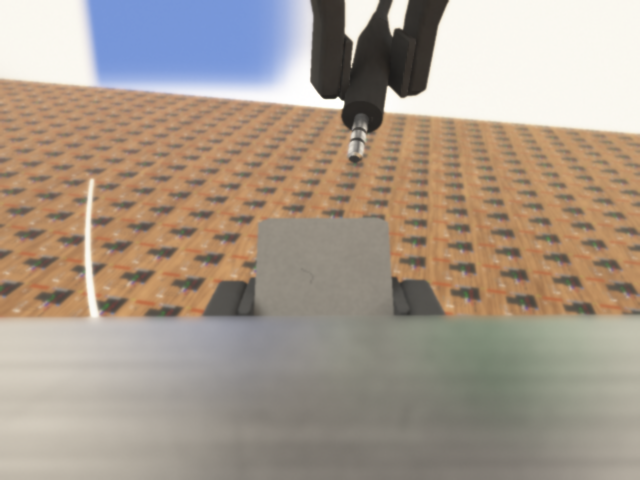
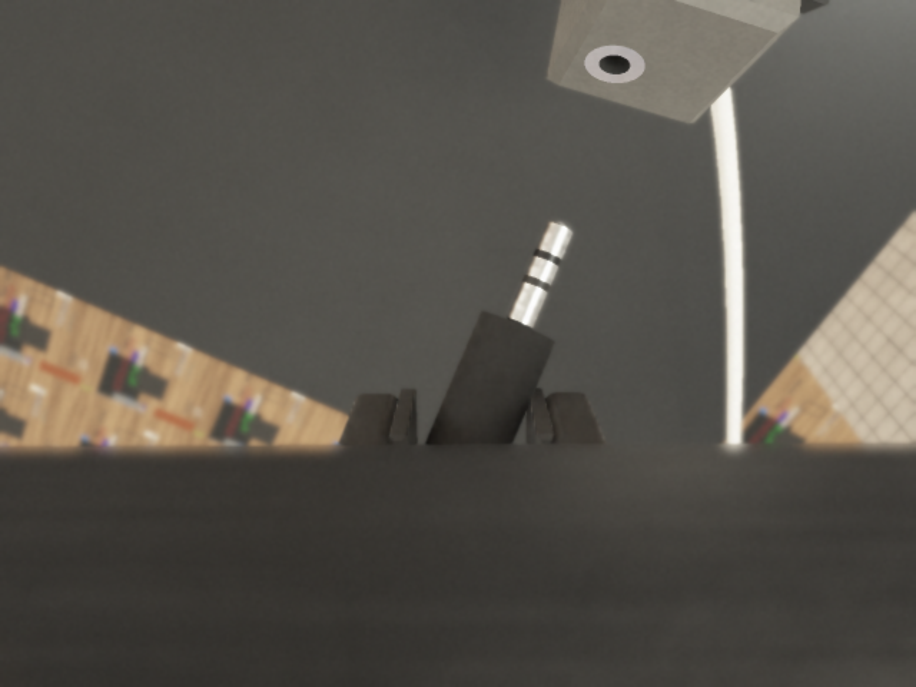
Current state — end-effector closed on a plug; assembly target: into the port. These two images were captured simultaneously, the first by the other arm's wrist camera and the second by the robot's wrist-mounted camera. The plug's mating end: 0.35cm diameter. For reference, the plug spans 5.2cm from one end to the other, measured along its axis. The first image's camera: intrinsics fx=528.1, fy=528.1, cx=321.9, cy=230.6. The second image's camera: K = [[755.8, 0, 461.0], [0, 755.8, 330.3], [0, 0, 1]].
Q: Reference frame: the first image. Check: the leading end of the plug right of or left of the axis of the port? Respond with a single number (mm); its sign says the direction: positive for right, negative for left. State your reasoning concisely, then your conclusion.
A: Tip at (354, 159), port at (346, 245)
Gap along the axis ≈ 22.0 mm
Pushed straight in, it lands at (357, 251)
Its miss has a component of 10.9 px right
Scale that way ≈ 4.9 px/mm
Offset = 10.9 / 4.9 = 2.2 mm
Answer: 2.2

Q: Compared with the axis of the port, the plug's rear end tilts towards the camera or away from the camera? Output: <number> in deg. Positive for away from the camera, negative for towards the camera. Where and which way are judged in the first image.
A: 15

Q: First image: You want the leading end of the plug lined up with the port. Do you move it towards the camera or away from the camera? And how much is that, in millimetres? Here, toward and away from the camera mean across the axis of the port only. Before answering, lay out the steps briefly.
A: The first image: tip at (354, 159), port at (346, 245)
The second image: tip at (561, 224), port at (614, 64)
Let g be the gap along the axis, d the offset away from the first image's camera, and s the offset to the right in the first image
s ≈ 2.2 mm
In the first image it looks 19.3 mm out along the axis: 0.93 g - 0.36 d = 19.3
In the second image it looks 19.4 mm out along the axis: 0.81 g + 0.55 d - 0.2 s = 19.4
Solving: g = 22.1 mm, d = 3.5 mm
Answer: towards, 3.5 mm

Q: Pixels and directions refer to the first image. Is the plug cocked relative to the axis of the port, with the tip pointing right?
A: no
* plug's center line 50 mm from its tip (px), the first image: (377, 32)
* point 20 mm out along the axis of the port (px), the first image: (344, 159)
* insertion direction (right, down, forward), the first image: [0.00, 0.92, -0.39]
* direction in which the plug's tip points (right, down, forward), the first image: [-0.16, 0.79, -0.59]
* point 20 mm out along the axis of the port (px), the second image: (591, 204)
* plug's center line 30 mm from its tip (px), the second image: (467, 445)
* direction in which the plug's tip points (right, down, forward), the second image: [0.39, -0.92, 0.04]
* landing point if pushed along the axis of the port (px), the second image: (587, 73)

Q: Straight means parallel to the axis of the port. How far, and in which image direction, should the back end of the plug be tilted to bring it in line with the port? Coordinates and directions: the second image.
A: 13° to the right

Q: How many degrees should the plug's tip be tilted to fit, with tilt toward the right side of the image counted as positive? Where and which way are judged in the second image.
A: -13°
